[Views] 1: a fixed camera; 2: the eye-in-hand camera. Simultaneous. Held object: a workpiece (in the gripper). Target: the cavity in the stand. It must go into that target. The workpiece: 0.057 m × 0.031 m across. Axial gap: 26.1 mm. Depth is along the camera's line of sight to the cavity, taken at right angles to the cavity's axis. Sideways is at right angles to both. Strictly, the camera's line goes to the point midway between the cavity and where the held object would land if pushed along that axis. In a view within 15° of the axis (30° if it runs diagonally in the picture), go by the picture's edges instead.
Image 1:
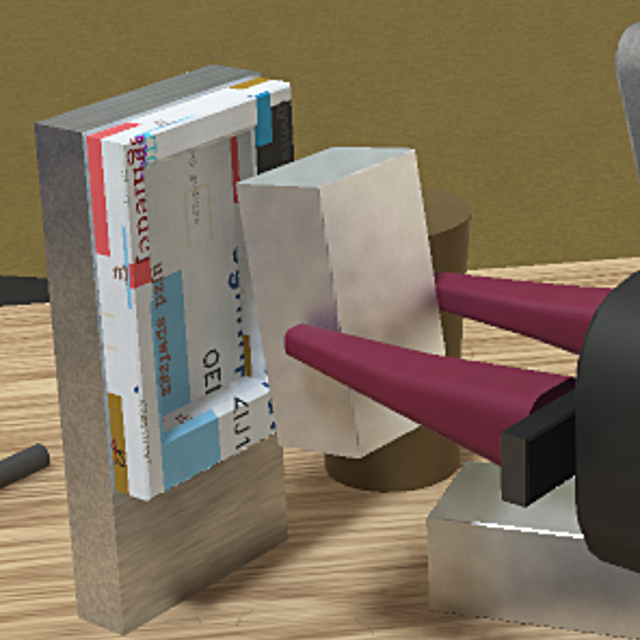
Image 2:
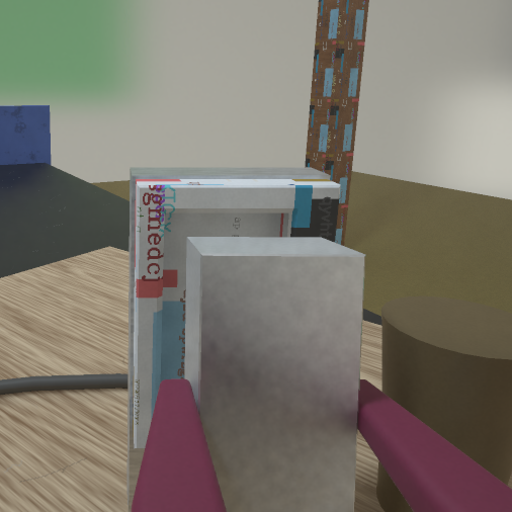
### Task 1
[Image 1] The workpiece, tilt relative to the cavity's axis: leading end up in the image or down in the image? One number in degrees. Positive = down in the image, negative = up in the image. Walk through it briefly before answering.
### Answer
Leading end at (305, 294)
20 mm back along its center line: (376, 300)
If it were straight, that would be at (379, 312)
The difference has a component of 10.5 px up in the image
At about 4.85 px/mm, that's 10.5 / 4.85 = 2.2 mm
Its rear end leans asin(2.2 / 20) = 6° that way, so its leading end points down in the image
Final answer: 6
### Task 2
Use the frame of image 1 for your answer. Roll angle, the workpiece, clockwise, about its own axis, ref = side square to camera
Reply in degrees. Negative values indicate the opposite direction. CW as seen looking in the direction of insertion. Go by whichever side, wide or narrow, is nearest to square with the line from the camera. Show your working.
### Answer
Across its leading end, its midline runs from (284, 164) to (325, 420)
Square to the camera, that would run from (317, 161) to (293, 428)
So it's rolled about 21° counterclockwise
Final answer: -21
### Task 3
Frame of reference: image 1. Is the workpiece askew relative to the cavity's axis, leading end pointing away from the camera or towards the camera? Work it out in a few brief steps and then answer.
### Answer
Leading end at (305, 294)
20 mm back along its center line: (376, 300)
If it were straight, that would be at (379, 312)
The difference has a component of 5.0 px towards the camera
At about 2.86 px/mm, that's 5.0 / 2.86 = 1.7 mm
Its rear end leans asin(1.7 / 20) = 5° that way, so its leading end points away from the camera
Final answer: away
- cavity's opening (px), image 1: (212, 281)
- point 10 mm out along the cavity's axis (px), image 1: (246, 290)
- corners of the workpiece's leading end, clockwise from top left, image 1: (234, 183), (333, 146), (372, 397), (277, 445)
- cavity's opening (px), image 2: (222, 317)
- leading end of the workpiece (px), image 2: (250, 356)
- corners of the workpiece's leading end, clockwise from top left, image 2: (186, 236), (320, 237), (312, 471), (183, 469)
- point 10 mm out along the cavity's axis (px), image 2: (230, 333)
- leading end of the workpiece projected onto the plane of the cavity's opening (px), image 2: (226, 311)
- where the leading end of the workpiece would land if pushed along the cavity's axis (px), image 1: (215, 271)
